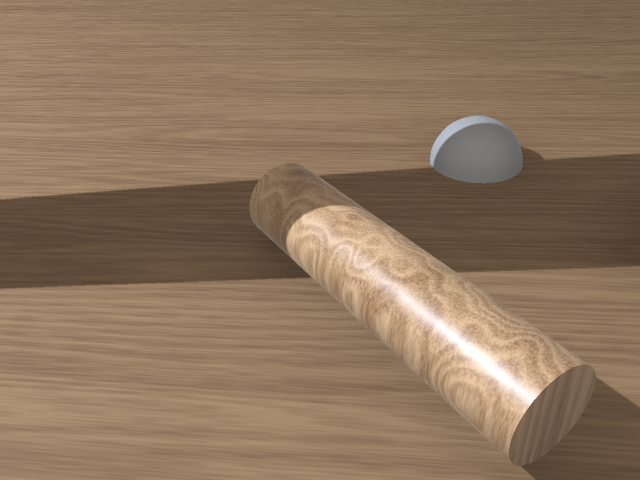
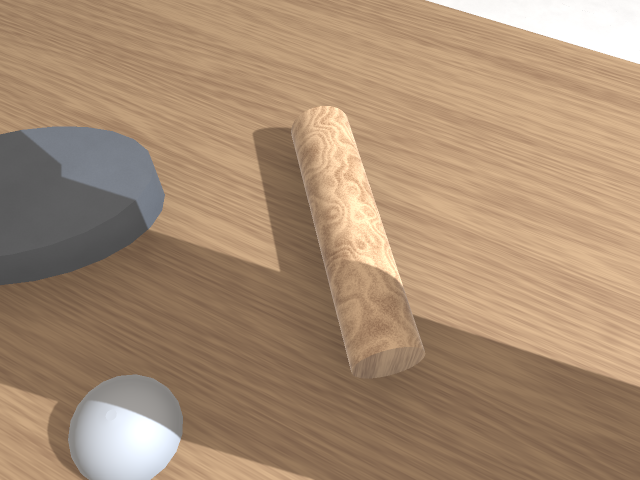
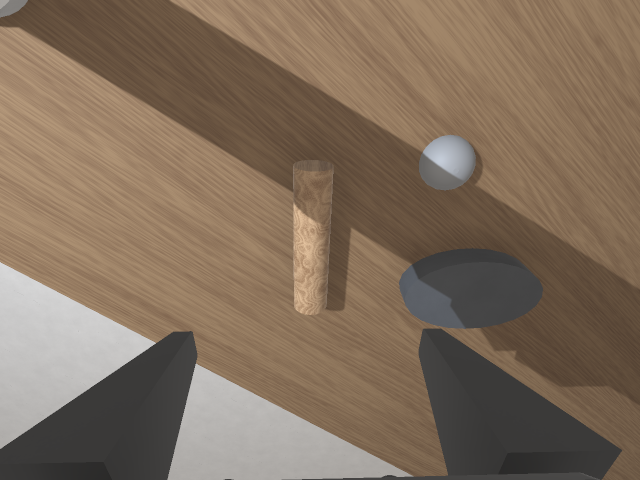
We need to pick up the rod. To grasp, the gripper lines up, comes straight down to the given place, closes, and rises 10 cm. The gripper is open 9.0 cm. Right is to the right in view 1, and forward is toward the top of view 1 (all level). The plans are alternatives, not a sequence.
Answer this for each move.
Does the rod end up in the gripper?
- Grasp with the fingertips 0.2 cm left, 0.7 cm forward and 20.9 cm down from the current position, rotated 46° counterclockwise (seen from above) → No.
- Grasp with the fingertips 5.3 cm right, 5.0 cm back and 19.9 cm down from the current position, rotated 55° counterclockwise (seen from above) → No.
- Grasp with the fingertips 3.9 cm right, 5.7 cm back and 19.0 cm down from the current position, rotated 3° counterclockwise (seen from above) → No.
